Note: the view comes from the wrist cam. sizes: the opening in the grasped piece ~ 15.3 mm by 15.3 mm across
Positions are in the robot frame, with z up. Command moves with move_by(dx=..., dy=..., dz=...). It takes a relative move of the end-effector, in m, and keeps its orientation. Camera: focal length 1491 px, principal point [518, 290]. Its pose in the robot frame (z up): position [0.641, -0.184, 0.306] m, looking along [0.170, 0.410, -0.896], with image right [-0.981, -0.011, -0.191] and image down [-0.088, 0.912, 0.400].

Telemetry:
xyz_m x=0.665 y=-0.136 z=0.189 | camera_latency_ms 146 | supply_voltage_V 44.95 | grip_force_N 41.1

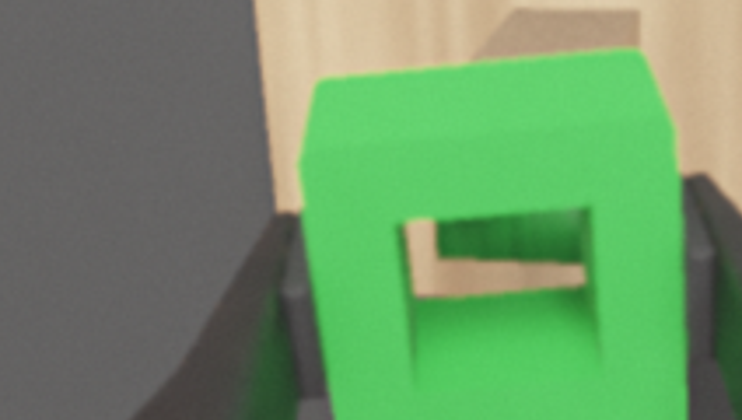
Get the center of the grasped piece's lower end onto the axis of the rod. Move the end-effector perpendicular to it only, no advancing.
move_by(dx=0.000, dy=0.000, dz=0.000)

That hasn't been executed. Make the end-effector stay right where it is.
move_by(dx=0.000, dy=0.000, dz=0.000)
